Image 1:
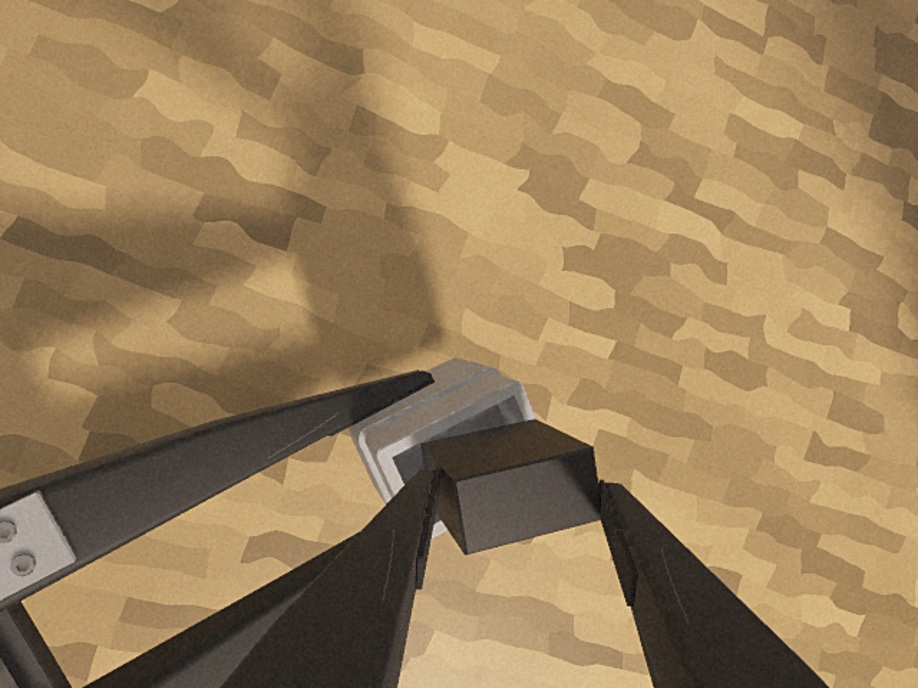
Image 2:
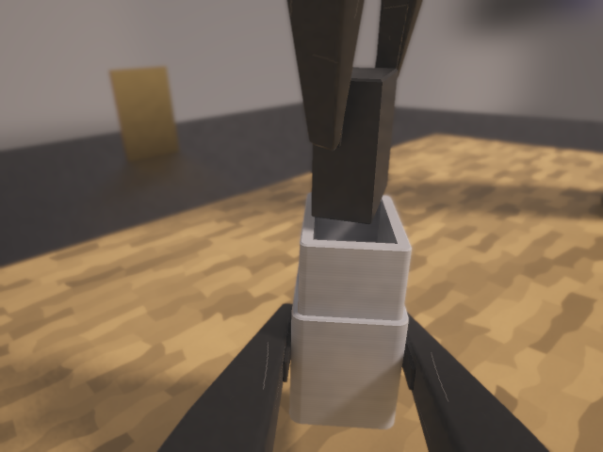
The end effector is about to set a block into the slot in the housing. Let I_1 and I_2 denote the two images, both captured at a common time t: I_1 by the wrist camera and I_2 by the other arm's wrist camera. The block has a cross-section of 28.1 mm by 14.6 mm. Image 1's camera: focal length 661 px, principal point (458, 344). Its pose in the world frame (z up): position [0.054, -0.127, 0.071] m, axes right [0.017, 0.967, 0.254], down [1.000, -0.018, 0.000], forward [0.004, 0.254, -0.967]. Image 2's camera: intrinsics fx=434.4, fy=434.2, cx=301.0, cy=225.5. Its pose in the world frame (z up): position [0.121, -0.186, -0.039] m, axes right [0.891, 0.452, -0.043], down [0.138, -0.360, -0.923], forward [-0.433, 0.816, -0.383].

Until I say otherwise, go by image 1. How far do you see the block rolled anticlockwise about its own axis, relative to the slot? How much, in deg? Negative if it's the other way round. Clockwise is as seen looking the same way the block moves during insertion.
-14
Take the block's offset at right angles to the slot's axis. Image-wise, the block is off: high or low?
High
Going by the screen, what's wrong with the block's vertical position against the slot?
It's high
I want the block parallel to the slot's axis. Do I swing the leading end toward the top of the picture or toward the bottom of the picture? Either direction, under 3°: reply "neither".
neither
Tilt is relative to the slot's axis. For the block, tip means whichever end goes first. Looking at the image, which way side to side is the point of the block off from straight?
Right
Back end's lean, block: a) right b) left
b
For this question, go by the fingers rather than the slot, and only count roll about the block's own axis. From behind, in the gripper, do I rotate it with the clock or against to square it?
with
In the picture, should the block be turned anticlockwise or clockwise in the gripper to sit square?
clockwise
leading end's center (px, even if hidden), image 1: (483, 460)
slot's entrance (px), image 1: (470, 461)
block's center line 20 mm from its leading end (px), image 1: (510, 483)
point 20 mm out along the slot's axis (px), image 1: (499, 483)
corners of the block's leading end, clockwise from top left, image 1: (422, 444), (532, 420), (540, 475), (431, 501)
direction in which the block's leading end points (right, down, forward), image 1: [-0.24, -0.06, 0.97]
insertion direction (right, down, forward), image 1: [-0.29, -0.06, 0.96]
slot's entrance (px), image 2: (351, 216)
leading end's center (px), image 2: (352, 201)
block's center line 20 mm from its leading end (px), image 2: (357, 125)
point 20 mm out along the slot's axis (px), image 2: (357, 140)
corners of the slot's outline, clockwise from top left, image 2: (316, 195), (381, 197), (397, 243), (313, 239)
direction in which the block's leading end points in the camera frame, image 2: [-0.01, 0.91, 0.42]
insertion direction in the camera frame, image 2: [-0.03, 0.92, 0.38]
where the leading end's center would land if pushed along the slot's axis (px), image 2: (351, 213)
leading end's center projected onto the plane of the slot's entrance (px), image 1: (478, 457)
